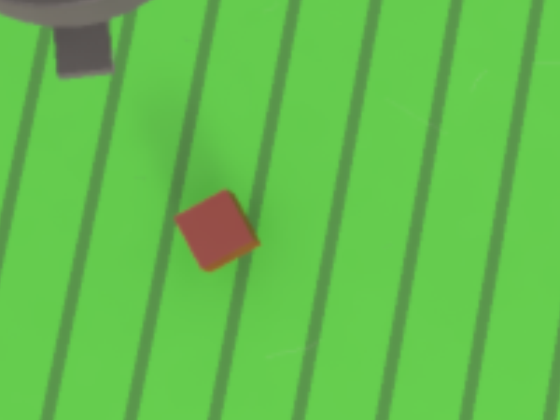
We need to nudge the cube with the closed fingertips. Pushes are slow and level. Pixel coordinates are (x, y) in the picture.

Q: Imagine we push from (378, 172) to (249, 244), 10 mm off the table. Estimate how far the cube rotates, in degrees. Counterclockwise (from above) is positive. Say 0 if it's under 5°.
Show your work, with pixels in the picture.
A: In the picture, it goes mostly left.
The center of mass is at (218, 231).
The push's line passes below the center of mass.
Pushing left, below the center of mass, turns it clockwise.
Answer: -22
